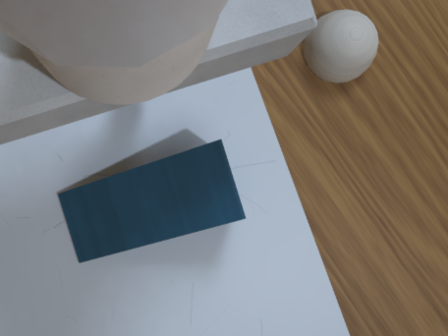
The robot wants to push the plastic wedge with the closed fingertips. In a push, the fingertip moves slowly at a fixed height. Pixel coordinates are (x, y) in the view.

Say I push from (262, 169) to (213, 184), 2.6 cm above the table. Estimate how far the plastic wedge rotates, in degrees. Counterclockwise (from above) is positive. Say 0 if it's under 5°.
0
